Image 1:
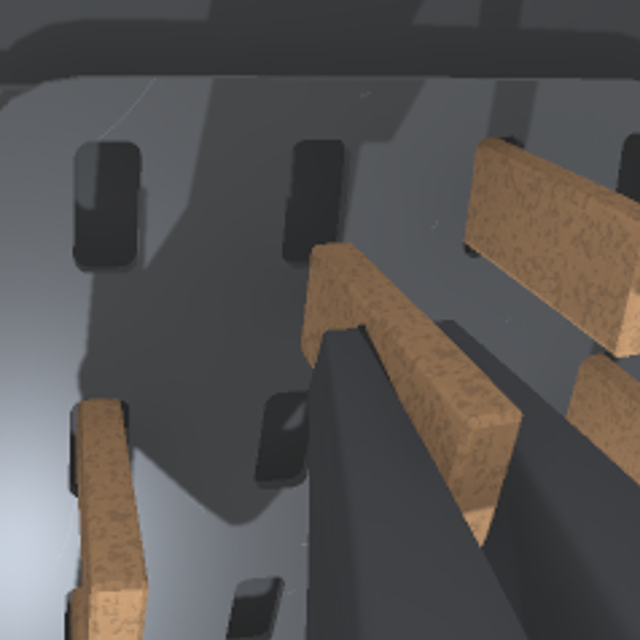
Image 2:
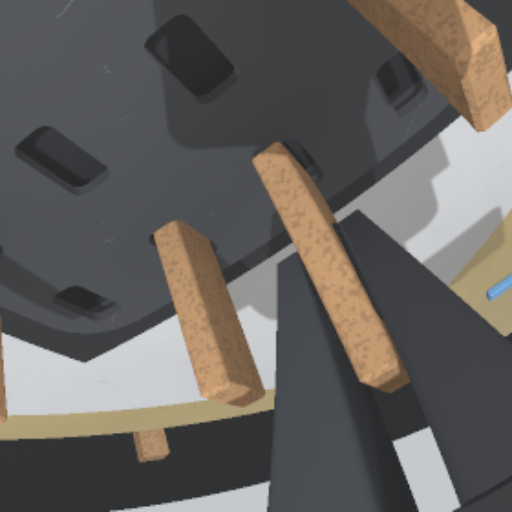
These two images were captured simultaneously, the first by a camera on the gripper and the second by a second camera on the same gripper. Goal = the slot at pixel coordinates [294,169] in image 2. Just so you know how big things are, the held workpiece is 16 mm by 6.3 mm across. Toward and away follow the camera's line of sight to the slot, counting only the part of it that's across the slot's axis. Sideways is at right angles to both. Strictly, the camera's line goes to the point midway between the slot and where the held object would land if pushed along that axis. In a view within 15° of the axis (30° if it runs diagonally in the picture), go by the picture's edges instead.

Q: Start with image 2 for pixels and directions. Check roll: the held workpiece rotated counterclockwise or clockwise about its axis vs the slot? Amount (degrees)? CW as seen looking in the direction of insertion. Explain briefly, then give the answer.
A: Across its leading end, its midline runs from (271, 174) to (291, 160)
Matched to the slot, that would run from (271, 174) to (291, 160)
So it's rolled about 0°
=> 0 degrees

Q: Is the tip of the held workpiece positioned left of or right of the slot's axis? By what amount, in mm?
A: left, 2.0 mm

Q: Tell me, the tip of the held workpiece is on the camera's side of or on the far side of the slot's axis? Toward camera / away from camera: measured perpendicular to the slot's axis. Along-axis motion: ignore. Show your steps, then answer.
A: Image 2: leading end at (281, 167), slot at (294, 169)
Image 1: leading end at (326, 296), slot at (316, 205)
Let g be the gap along the axis, d the offset away from image 2's camera, and s the offset to the right in image 2
s ≈ -2.0 mm
In image 2 it looks -1.6 mm out along the axis: 0.8 g + 0.6 d + 0.01 s = -1.6
In image 1 it looks 8.0 mm across the axis (down is positive): -0.83 d + 0.56 s = 8.0
Solving: g = 6.3 mm, d = -11.0 mm
=> camera's side
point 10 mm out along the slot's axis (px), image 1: (340, 228)
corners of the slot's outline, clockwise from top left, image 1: (290, 139), (351, 139), (339, 266), (280, 269)
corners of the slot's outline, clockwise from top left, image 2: (256, 161), (293, 134), (327, 176), (294, 199)
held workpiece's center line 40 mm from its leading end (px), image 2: (378, 348)
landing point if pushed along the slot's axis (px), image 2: (269, 145)
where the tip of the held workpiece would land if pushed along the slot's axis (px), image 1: (312, 279)
